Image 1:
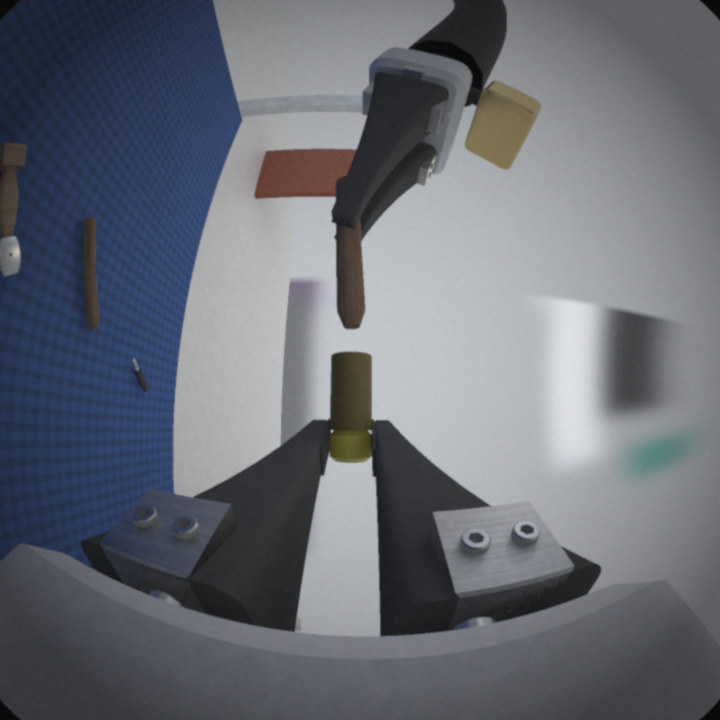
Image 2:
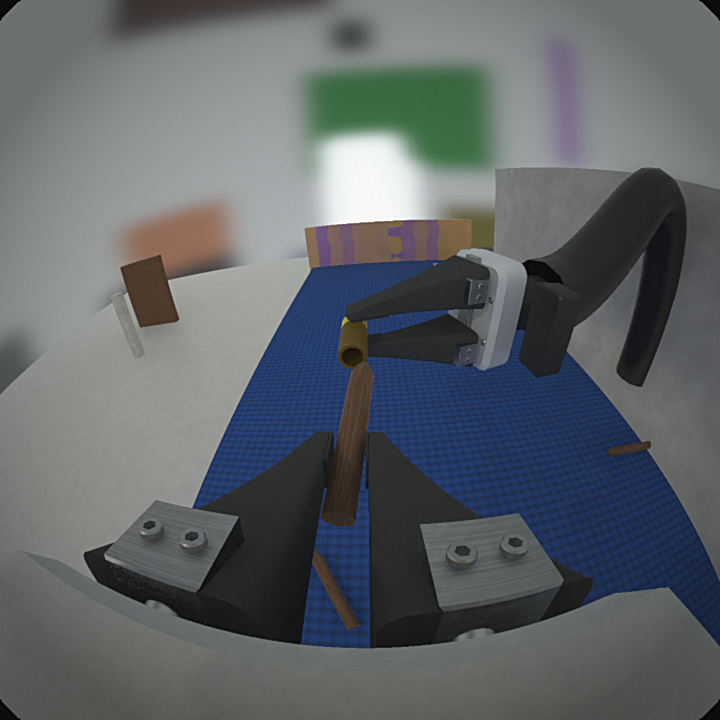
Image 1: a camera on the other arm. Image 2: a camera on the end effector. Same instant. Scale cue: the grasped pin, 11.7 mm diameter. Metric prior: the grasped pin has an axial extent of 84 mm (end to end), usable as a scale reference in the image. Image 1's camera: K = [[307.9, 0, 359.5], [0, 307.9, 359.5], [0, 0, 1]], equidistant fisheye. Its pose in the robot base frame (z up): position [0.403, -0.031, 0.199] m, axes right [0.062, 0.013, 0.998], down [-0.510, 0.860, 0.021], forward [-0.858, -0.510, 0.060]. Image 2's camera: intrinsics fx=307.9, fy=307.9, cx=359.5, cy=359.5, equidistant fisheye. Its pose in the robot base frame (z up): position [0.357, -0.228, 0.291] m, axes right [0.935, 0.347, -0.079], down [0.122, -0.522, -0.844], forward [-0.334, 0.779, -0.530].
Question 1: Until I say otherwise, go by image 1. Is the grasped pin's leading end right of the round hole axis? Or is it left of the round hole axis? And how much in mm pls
0.0 mm
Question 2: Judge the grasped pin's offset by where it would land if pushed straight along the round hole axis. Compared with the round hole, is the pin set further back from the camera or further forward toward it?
Further forward
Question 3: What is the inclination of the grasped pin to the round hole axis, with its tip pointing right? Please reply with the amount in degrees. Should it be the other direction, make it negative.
3
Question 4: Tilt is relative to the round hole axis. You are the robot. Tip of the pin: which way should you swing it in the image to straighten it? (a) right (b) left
b
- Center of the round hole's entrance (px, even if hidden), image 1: (351, 355)
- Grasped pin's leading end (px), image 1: (351, 326)
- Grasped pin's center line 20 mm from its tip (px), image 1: (350, 283)
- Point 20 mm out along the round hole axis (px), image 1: (352, 309)
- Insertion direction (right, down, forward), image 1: [-0.01, 0.98, -0.19]
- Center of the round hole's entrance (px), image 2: (352, 357)
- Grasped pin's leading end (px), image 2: (363, 367)
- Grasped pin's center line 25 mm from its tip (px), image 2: (358, 400)
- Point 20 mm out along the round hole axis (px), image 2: (351, 378)
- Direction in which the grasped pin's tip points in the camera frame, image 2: [0.11, -0.58, 0.81]
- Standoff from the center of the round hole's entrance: 10.5 mm
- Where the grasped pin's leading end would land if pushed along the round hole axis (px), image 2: (363, 356)
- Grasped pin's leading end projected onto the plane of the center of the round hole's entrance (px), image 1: (351, 352)
